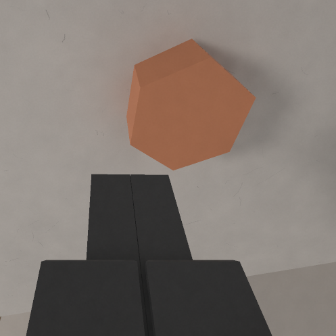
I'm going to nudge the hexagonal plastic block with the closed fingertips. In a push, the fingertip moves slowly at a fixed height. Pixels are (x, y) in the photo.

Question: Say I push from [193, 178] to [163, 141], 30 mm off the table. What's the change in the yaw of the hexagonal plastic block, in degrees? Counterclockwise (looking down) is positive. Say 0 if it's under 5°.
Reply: -30
